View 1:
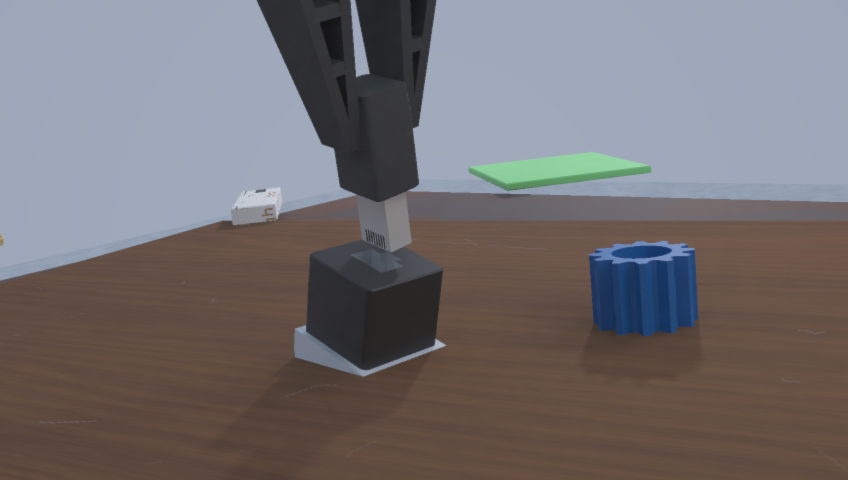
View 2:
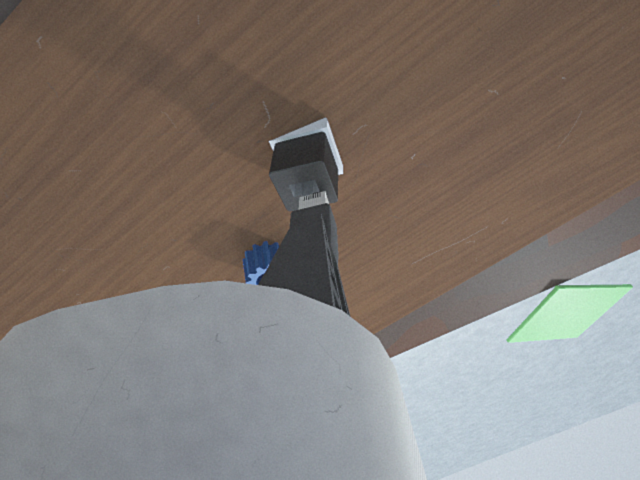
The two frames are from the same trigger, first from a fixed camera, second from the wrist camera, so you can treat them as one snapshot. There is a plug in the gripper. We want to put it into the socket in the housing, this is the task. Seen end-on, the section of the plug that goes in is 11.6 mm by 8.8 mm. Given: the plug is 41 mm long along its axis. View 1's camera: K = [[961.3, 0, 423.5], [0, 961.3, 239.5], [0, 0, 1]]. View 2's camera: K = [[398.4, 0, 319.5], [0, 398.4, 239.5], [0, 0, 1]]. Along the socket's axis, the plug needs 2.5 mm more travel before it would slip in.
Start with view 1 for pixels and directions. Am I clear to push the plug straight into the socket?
No. Tilt the plug's back end 11° right and 3° to the far side, pivoting on its leading end. Move the plug 2 mm left and 6 mm to the near side. Then push it straight in.
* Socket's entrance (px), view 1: [376, 260]
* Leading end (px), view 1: [386, 242]
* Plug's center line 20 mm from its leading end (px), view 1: [376, 167]
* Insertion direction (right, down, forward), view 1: [-0.09, 0.92, 0.39]
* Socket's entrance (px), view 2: [304, 188]
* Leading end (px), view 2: [314, 200]
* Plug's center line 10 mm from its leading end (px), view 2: [314, 212]
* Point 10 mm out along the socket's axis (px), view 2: [302, 204]
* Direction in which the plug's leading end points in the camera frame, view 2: [0.00, -0.61, 0.79]
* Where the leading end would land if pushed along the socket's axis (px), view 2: [314, 196]
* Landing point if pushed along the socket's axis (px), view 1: [386, 251]

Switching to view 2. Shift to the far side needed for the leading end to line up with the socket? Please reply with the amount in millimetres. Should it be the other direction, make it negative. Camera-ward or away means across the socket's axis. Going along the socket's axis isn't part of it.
-4

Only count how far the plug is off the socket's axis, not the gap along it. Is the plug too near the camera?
No
